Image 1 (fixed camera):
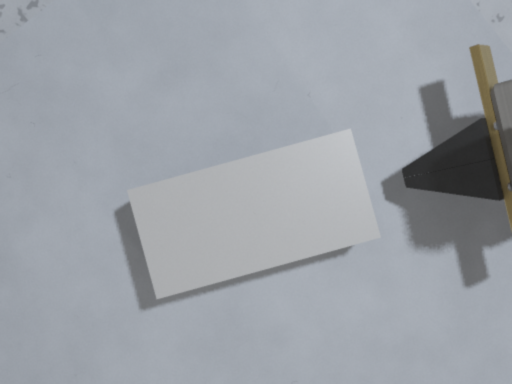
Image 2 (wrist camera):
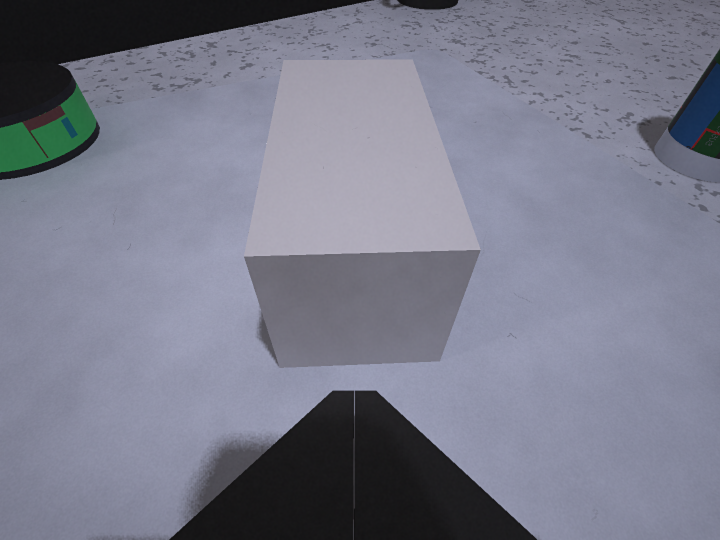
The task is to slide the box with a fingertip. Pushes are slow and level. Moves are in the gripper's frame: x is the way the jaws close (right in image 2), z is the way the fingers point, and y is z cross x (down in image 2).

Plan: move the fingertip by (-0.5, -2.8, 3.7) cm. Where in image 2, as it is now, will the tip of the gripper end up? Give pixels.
(341, 272)

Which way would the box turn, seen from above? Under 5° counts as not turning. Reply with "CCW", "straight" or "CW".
straight
